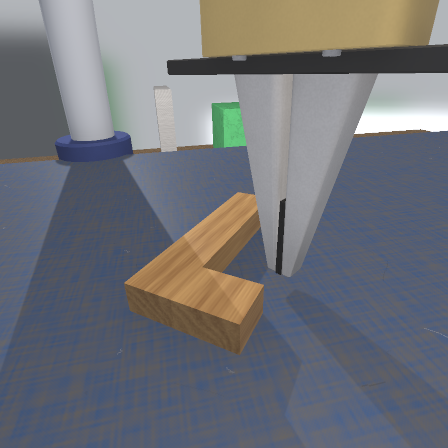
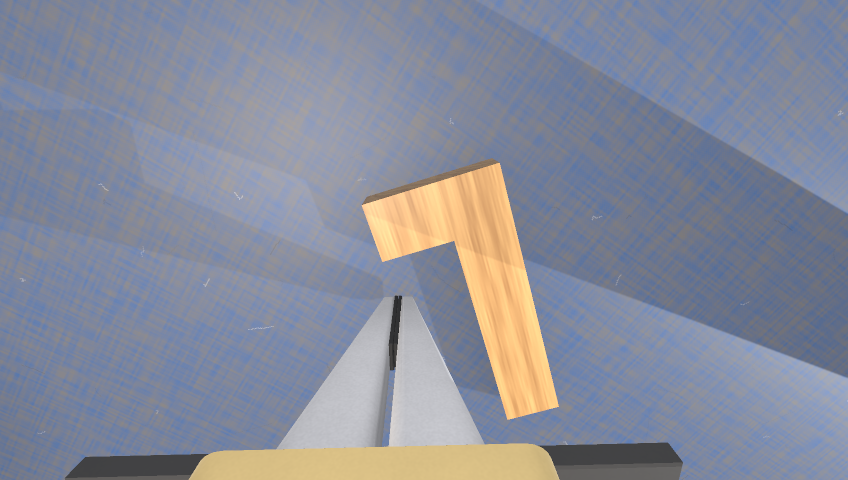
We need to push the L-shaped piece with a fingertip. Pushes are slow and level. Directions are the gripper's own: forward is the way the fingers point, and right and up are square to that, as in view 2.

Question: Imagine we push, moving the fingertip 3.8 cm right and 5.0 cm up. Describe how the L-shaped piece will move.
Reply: It slides, and turns clockwise by about 25° (seen from above).
